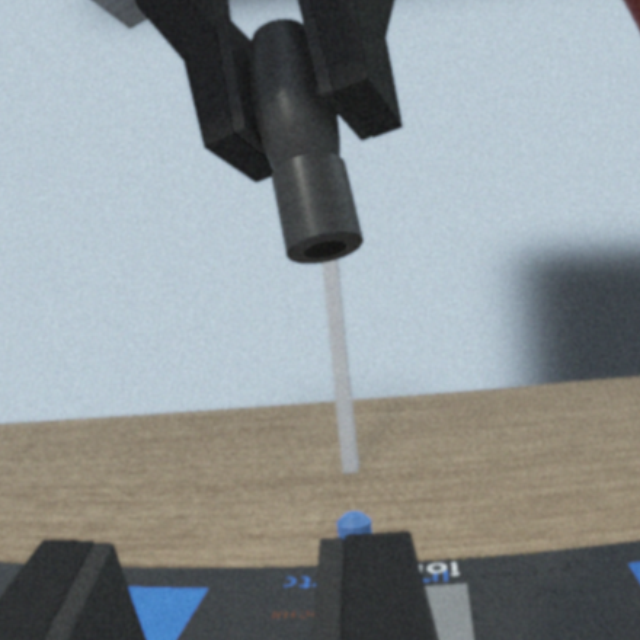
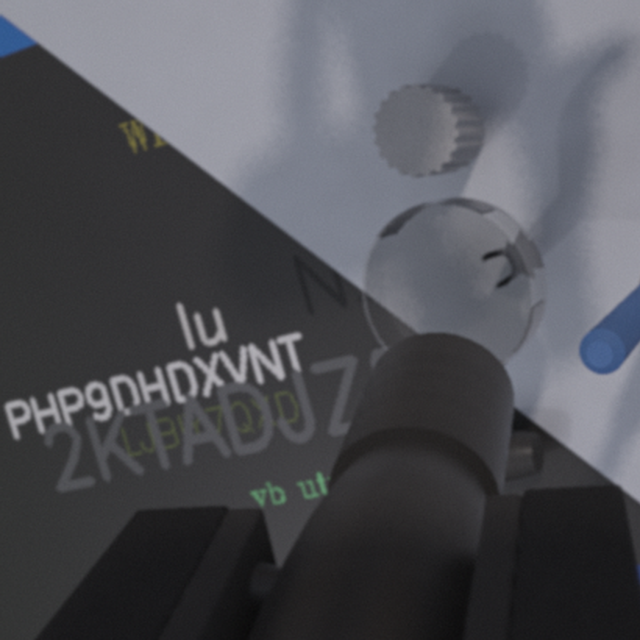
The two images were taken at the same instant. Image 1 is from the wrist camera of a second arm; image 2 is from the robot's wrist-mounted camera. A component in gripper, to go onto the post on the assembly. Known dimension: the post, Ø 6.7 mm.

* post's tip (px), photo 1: (353, 514)
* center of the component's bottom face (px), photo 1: (325, 249)
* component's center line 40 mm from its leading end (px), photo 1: (285, 61)
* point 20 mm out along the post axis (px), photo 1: (343, 415)
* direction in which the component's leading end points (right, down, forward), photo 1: [0.20, 0.97, -0.17]
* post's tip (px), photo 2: (599, 354)
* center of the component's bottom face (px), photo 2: (441, 395)
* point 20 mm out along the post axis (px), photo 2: (563, 393)
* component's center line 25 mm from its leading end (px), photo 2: (389, 593)
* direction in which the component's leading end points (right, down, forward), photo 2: [0.03, -0.40, 0.92]
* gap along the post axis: 50.5 mm
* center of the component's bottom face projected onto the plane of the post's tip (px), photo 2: (577, 294)
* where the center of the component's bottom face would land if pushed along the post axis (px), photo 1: (353, 532)

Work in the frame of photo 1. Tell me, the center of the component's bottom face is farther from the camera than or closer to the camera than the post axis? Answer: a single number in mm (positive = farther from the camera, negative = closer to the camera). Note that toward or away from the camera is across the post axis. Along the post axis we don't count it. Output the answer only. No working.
-9.0

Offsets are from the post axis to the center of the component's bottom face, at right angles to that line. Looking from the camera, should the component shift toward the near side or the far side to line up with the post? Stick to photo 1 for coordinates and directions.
Far side

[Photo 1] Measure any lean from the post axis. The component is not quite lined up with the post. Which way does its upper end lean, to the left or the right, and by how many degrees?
To the left, 6°

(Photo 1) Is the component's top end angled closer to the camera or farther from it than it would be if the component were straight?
It's angled farther from the camera.

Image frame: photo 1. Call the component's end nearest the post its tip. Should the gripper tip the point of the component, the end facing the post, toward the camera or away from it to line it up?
Away from it
